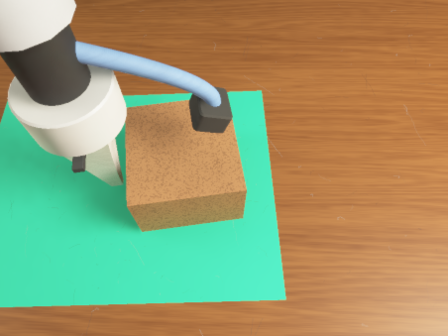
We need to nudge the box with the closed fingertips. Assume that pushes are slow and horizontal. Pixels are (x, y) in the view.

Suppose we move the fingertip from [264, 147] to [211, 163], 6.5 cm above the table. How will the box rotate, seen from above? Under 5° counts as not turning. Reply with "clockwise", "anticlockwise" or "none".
clockwise
